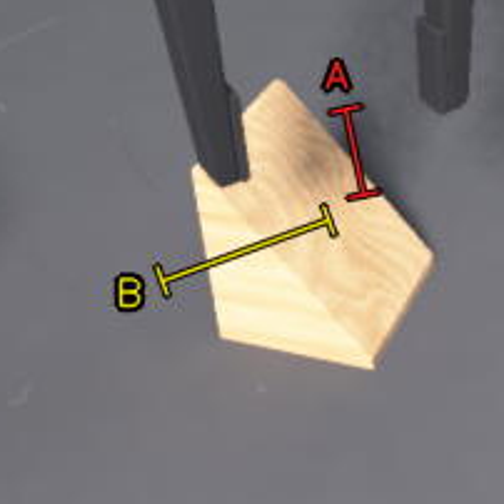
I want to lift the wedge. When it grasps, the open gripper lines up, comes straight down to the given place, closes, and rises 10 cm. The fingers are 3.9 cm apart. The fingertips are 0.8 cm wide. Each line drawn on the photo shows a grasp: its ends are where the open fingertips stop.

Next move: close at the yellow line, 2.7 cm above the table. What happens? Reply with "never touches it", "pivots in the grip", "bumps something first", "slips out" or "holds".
slips out
